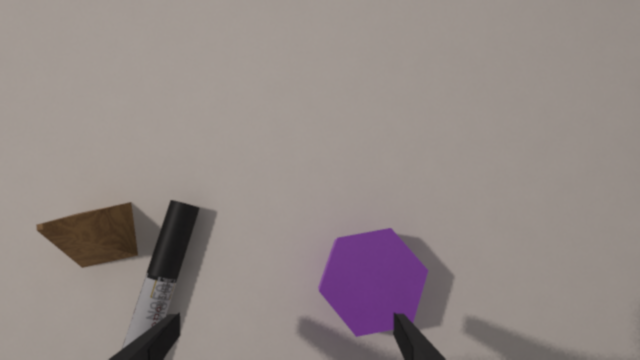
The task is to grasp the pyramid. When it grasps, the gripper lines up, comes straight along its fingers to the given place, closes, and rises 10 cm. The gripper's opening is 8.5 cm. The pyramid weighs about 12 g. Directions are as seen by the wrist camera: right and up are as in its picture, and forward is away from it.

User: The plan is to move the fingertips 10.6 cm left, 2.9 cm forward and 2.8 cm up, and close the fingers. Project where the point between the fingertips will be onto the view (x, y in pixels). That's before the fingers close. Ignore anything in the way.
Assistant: (69, 241)

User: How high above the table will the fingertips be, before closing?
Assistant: 3.5 cm

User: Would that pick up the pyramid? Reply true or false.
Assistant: true

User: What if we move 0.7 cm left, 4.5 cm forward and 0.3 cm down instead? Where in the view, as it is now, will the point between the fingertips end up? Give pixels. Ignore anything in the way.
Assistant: (281, 296)
